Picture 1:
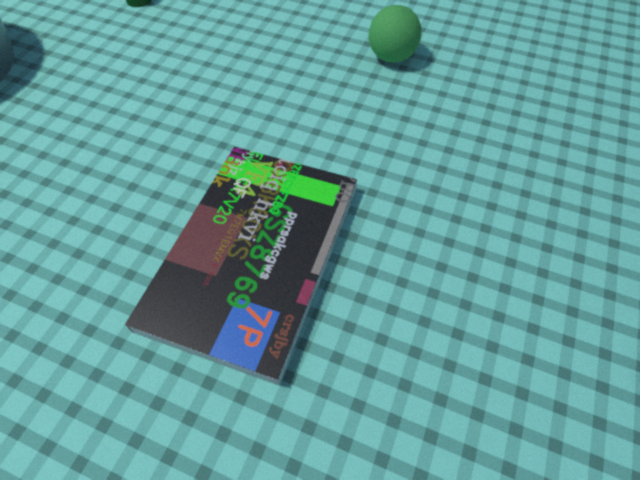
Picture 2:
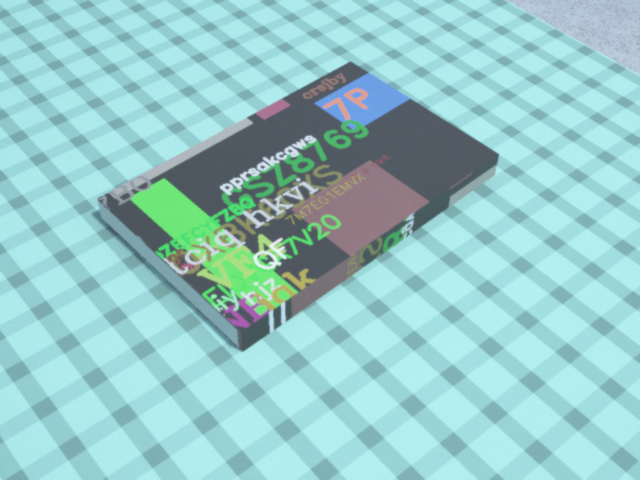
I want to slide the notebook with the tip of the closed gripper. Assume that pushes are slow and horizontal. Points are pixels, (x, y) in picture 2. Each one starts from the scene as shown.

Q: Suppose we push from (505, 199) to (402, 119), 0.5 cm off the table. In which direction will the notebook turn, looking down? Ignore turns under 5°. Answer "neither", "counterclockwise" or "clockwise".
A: counterclockwise

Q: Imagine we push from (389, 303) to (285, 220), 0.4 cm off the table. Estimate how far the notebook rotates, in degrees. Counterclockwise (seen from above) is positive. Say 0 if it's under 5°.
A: -19

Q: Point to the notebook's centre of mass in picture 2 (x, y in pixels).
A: (304, 186)

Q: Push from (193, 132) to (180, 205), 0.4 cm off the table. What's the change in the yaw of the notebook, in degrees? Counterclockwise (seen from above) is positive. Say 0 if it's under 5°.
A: 19

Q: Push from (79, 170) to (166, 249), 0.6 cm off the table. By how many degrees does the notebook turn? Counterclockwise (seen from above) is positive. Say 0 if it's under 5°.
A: 22
